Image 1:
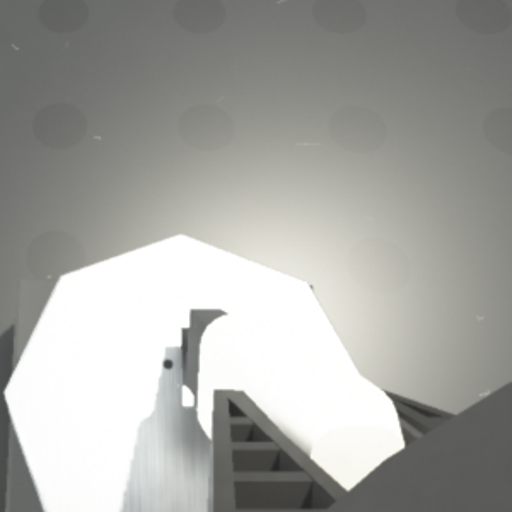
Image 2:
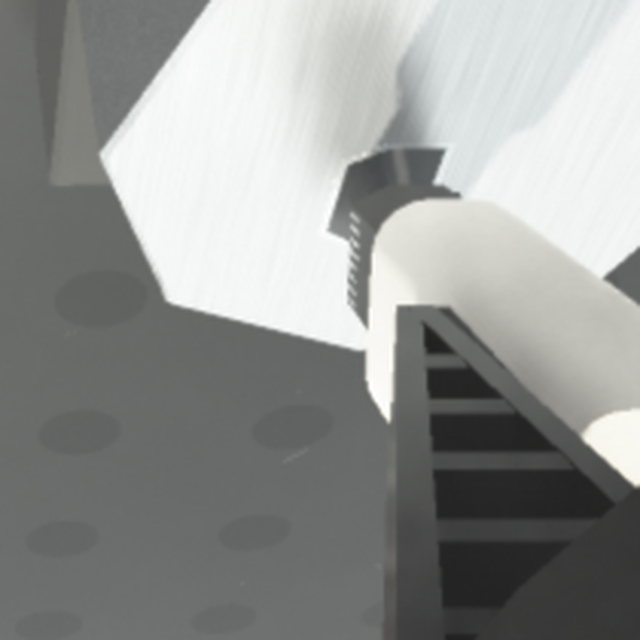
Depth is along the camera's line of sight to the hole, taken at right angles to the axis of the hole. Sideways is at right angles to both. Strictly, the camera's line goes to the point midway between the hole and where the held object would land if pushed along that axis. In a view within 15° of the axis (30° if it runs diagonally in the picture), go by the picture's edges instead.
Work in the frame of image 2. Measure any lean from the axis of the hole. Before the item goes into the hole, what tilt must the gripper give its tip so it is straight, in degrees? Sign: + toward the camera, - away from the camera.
+33°

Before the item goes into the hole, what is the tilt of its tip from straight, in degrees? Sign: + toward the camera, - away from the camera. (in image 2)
-33°

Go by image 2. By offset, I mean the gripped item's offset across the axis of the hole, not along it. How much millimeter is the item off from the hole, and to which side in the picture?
0.7 mm to the left

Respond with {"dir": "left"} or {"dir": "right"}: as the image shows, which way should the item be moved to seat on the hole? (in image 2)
{"dir": "right"}

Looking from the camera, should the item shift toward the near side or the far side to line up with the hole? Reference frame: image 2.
Near side

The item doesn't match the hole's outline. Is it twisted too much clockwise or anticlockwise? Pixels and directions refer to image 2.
anticlockwise

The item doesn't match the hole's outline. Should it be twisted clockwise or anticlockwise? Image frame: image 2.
clockwise

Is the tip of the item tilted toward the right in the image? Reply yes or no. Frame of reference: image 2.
no
